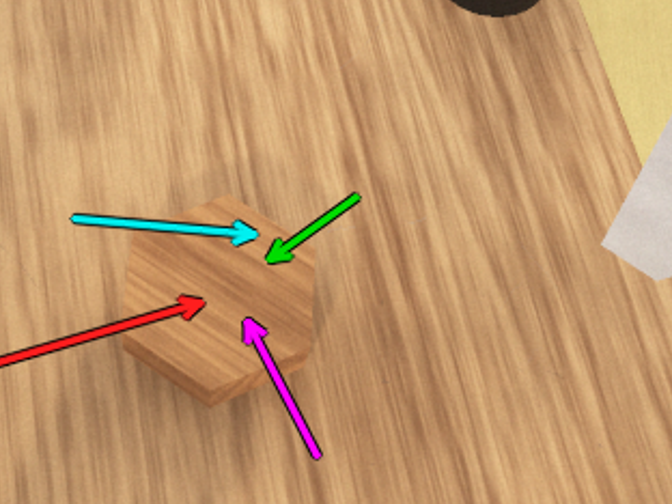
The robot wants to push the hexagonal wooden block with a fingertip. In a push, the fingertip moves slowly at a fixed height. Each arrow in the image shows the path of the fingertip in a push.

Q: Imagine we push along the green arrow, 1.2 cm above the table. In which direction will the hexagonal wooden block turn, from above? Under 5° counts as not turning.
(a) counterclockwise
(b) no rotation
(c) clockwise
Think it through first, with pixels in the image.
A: The push goes from (356, 197) to (270, 259).
In the image, it goes mostly left.
The center of mass is at (218, 299).
The push's line passes through the center of mass.
Pushing left, through the center of mass, slides it with almost no turn.
Answer: b
